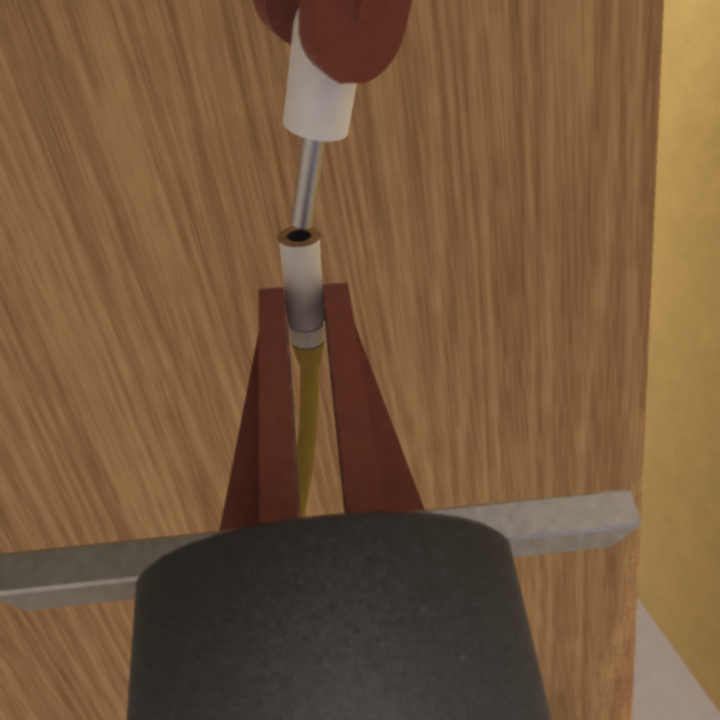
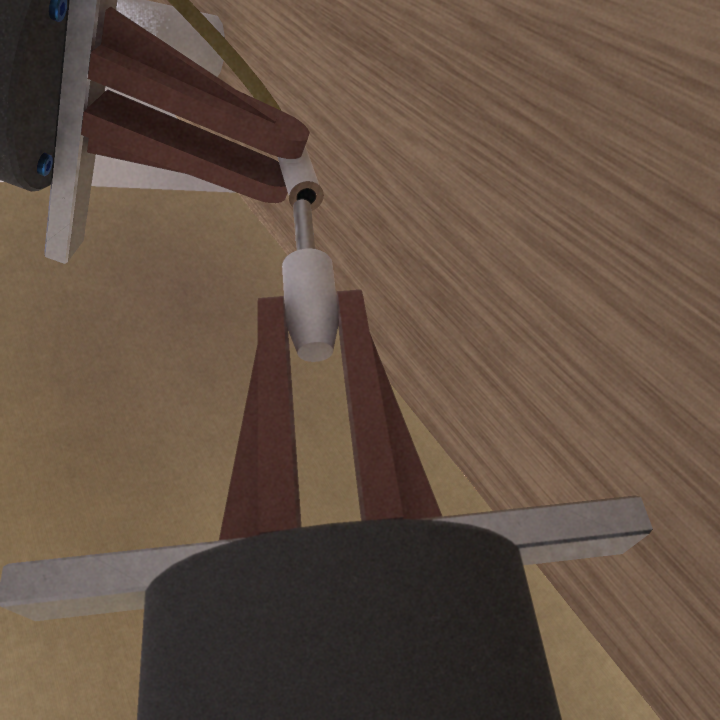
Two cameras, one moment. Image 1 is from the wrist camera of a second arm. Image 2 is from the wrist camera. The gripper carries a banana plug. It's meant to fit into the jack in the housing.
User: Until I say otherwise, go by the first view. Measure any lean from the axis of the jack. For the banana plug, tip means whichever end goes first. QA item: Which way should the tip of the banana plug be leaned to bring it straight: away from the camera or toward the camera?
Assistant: The tip should be leaned 3° toward the camera.
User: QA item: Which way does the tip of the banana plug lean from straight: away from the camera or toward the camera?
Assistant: The tip leans 3° away from the camera.
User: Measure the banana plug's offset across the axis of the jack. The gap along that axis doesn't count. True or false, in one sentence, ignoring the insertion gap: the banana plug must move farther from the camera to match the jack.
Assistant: True, it must move farther from the camera.
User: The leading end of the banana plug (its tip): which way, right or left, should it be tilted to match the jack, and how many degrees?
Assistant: Right, 11°
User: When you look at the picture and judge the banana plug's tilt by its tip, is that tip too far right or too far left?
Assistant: The tip is too far left.
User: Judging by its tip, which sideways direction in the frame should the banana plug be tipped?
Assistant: Right
